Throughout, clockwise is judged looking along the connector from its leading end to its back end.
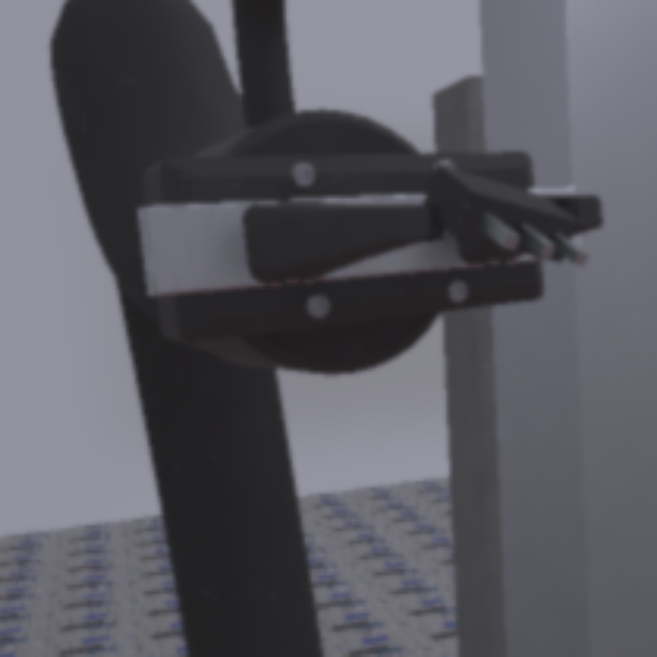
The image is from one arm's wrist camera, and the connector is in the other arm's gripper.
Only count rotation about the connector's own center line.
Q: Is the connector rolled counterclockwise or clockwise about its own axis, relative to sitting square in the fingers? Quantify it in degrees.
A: Clockwise, 17 deg

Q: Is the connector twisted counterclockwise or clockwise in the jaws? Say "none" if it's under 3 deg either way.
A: Clockwise
